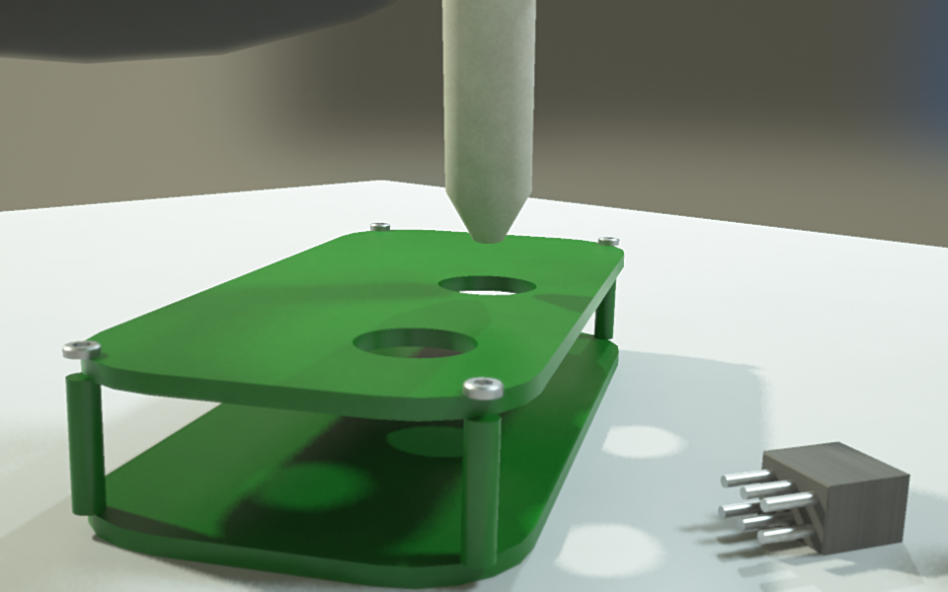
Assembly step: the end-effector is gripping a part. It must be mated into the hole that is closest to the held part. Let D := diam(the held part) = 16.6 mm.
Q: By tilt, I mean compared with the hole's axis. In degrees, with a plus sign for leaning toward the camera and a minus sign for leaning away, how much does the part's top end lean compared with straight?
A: +15°
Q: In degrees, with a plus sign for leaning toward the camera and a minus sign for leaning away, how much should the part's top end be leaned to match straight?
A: -15°
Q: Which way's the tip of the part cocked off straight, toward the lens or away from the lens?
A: Away
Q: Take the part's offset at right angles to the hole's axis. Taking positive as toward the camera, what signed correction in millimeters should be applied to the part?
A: -4.6 mm
